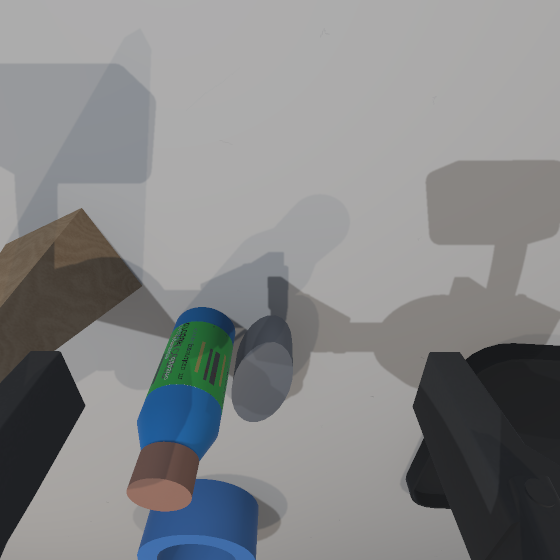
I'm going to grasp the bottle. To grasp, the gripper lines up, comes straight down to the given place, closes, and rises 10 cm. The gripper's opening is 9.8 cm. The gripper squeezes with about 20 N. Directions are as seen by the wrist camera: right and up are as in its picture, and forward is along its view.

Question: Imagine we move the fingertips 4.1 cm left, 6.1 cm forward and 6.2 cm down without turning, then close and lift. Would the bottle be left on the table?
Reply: No.

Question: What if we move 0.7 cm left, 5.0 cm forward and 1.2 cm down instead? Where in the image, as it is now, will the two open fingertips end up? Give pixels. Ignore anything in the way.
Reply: (127, 374) and (357, 375)

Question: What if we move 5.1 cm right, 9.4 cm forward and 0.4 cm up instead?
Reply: (266, 324) and (444, 324)

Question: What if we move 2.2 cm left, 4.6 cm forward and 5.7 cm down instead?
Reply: (85, 485) and (321, 486)
